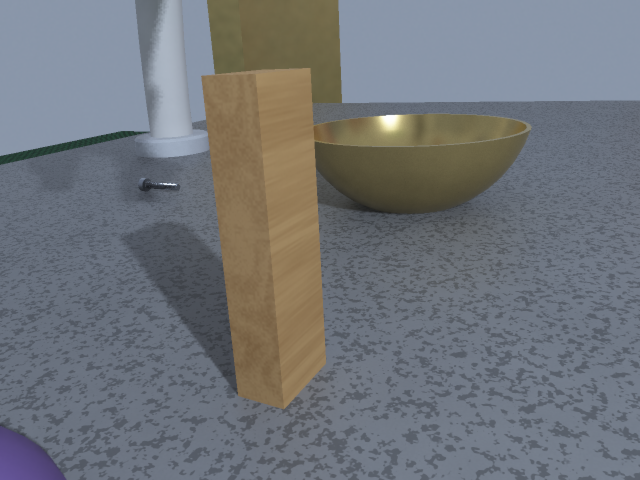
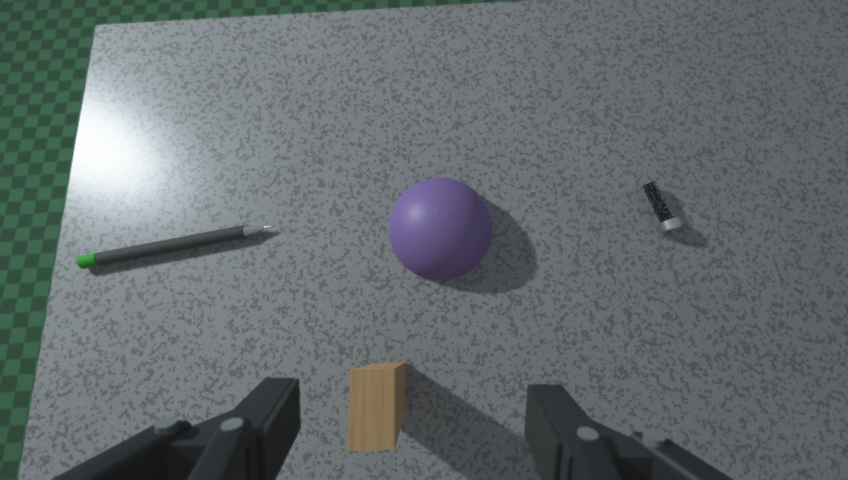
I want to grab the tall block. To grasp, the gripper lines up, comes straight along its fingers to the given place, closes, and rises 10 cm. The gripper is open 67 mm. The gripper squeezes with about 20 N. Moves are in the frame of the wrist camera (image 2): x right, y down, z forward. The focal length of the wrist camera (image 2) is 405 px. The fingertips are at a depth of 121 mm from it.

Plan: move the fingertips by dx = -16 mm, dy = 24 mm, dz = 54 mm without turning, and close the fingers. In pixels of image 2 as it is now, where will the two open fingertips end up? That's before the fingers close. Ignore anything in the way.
(302, 408) and (457, 412)

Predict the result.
It's held firmly, and lifts cleanly.

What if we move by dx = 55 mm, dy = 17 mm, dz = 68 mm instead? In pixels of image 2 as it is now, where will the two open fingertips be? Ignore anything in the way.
(462, 381) and (606, 385)

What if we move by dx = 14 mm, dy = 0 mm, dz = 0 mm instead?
(347, 403) and (571, 408)

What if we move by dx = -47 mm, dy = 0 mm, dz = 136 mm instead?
(291, 316) and (397, 319)

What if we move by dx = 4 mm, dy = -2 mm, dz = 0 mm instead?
(312, 396) and (537, 401)

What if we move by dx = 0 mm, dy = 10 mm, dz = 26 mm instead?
(323, 401) and (507, 405)

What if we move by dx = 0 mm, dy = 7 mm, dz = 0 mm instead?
(300, 426) and (525, 431)

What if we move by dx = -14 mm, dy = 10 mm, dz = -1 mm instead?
(254, 438) and (480, 444)
